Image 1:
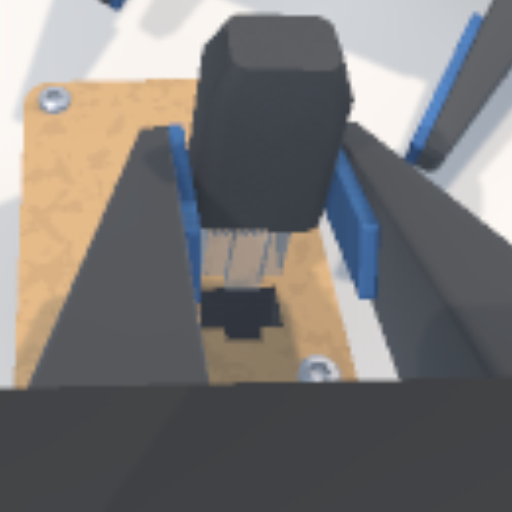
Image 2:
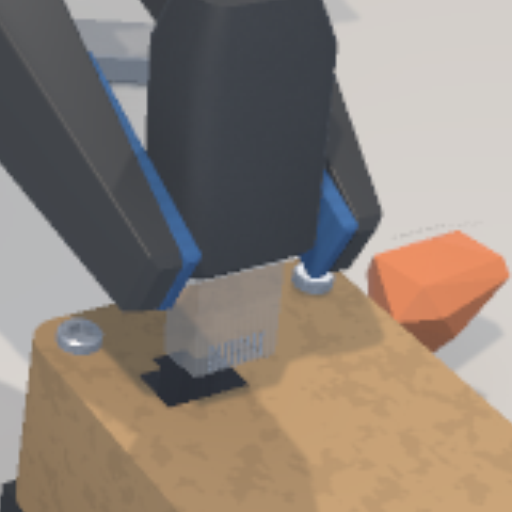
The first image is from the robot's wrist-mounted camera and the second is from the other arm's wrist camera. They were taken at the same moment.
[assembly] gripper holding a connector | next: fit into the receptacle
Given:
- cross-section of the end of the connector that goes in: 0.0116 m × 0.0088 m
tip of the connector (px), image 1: (238, 257)
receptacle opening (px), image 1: (239, 307)
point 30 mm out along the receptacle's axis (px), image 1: (253, 163)
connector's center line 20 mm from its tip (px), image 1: (256, 172)
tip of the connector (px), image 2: (219, 353)
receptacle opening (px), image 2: (194, 379)
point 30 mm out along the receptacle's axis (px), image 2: (234, 170)
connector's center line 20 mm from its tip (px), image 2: (231, 205)
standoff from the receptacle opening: 6.7 mm
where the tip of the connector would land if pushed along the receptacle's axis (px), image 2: (210, 397)
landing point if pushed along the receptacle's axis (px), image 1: (235, 286)

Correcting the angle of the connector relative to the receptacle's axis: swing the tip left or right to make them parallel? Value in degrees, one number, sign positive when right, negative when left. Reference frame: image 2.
-5.8

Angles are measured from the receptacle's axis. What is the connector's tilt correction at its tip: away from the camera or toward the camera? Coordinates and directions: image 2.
The tip needs 3.1° away from the camera.

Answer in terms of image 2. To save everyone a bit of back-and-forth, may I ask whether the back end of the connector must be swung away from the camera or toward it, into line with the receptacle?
Toward

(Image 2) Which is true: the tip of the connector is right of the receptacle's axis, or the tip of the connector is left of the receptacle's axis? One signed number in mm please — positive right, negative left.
2.4

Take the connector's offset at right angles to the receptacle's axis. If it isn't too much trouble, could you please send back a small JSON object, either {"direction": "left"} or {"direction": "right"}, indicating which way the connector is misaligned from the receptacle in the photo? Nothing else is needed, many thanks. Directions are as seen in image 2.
{"direction": "right"}

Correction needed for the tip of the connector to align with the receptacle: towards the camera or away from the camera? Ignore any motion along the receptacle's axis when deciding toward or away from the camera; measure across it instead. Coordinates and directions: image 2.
away

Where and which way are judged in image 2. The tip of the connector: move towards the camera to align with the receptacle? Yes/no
no

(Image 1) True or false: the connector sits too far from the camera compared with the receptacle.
True

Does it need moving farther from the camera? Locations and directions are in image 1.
No.

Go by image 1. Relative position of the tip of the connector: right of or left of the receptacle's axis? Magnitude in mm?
0.8 mm left
